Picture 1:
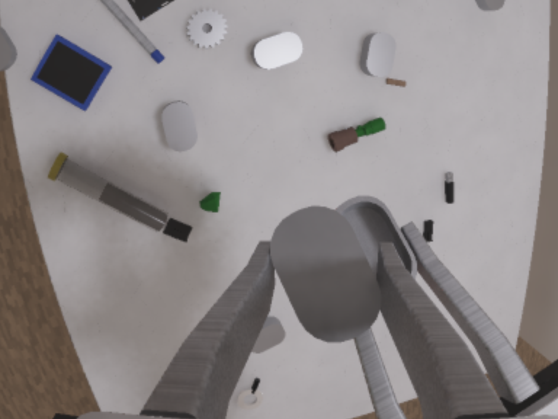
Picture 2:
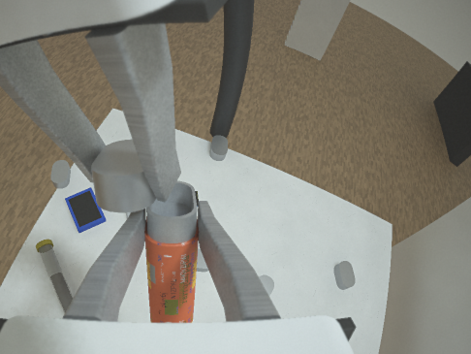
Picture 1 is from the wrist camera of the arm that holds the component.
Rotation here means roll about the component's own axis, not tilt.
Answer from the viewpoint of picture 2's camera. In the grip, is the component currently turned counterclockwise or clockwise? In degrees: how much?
counterclockwise, 25 degrees
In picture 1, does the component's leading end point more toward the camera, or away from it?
away
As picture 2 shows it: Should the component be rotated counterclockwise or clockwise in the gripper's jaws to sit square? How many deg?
clockwise, 25 degrees
